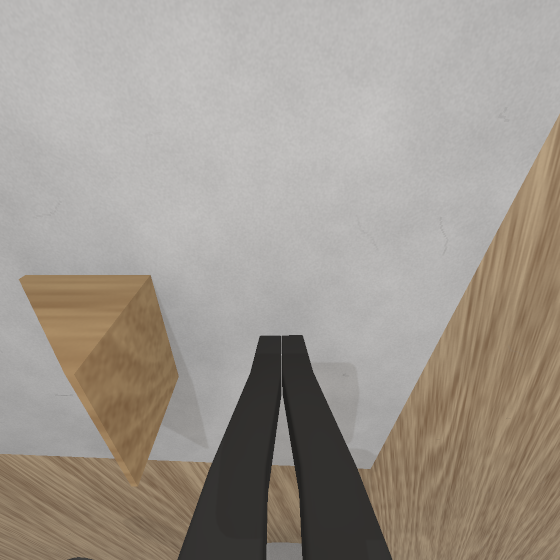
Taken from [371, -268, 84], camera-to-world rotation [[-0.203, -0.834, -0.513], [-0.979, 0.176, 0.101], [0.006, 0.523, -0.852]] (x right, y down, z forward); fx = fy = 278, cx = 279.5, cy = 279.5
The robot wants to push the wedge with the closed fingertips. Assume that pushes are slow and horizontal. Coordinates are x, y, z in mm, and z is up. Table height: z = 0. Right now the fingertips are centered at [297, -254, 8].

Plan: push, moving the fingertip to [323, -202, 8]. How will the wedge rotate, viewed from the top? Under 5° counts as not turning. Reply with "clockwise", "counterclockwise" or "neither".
counterclockwise

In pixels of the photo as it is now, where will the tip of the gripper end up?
[119, 315]

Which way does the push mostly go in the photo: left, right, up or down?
left

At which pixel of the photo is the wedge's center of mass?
[108, 360]

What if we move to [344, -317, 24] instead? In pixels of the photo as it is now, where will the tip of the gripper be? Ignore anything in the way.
[529, 196]

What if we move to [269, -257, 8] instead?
[302, 391]

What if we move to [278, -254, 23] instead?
[291, 414]
